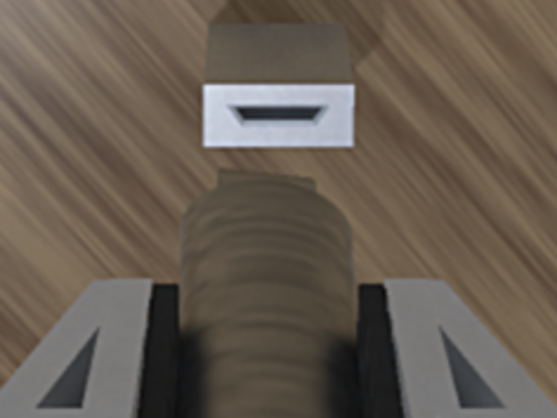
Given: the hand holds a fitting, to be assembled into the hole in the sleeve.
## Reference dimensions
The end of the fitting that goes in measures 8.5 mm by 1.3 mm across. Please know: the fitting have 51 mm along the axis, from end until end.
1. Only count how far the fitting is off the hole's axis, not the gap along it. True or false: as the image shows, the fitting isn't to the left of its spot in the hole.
False
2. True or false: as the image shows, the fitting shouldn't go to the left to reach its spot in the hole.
True
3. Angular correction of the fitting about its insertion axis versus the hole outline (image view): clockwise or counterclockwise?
counterclockwise
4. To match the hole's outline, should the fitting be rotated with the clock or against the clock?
against
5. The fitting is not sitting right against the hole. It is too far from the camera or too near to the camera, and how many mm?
Too near to the camera, by 4.3 mm.
